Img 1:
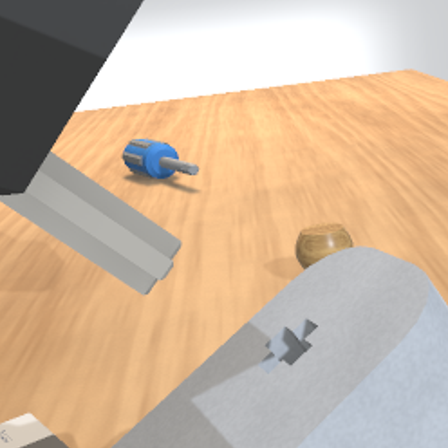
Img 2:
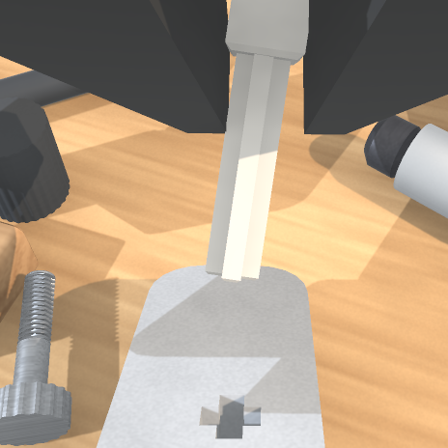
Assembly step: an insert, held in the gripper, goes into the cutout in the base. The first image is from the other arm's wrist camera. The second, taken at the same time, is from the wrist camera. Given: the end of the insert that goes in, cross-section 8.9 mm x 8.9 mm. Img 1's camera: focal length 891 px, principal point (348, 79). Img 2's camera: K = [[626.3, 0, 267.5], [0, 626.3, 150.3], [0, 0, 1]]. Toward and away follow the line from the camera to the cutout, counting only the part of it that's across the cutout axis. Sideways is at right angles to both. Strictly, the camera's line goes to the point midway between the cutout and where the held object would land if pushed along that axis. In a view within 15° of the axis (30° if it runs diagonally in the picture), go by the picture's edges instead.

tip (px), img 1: (163, 268)
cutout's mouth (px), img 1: (287, 345)
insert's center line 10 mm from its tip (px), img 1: (105, 229)
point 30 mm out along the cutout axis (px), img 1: (172, 195)
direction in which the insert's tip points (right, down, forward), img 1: [0.76, 0.60, 0.26]
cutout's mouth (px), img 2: (230, 415)
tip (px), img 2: (231, 275)
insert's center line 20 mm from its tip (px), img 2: (249, 157)
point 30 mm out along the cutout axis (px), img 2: (228, 256)
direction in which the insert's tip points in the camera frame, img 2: [-0.15, 0.99, 0.05]
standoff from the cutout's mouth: 22.5 mm
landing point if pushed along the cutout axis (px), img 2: (232, 386)
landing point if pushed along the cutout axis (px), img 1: (252, 379)

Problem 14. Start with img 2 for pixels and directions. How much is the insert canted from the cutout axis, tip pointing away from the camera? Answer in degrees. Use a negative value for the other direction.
-15

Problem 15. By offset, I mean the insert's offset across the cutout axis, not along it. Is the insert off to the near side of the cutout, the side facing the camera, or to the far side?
far

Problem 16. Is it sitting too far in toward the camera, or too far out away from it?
Too far out away from it

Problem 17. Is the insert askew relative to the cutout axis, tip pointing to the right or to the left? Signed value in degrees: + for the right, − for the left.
-9

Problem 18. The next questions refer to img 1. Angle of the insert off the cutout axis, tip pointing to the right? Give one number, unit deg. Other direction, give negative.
+17

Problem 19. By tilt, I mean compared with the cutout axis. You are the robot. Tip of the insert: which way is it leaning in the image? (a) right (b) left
a

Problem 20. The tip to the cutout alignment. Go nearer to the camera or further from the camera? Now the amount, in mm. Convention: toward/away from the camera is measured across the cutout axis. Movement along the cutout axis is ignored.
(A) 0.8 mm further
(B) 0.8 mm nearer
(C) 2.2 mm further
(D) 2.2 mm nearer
A
